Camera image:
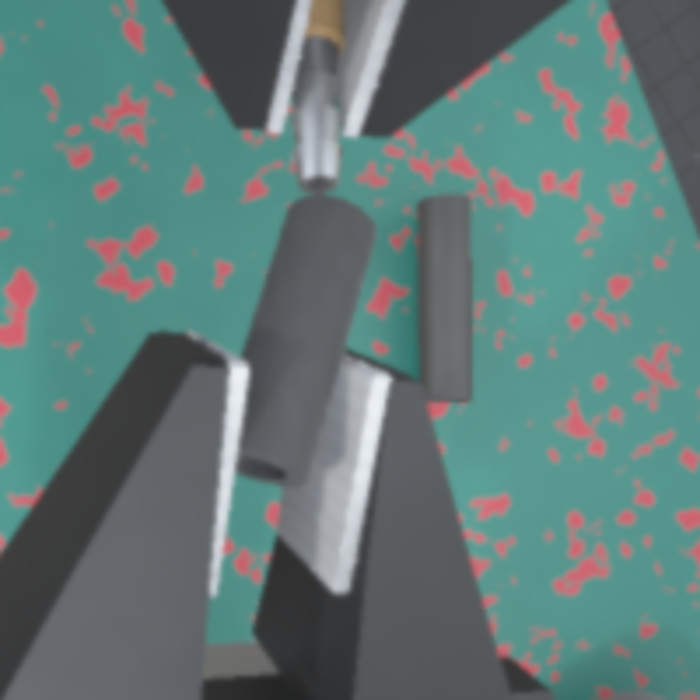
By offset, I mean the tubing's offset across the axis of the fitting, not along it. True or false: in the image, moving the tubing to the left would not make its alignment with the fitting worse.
True
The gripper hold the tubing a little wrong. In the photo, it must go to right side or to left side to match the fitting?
Left side
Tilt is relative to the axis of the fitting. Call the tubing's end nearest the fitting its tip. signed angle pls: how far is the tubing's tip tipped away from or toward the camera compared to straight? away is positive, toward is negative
+11°
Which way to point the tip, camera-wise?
Toward the camera.
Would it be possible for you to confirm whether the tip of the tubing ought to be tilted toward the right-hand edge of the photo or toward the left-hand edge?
It ought to be tilted toward the left-hand edge.
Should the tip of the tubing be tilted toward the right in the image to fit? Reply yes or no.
no
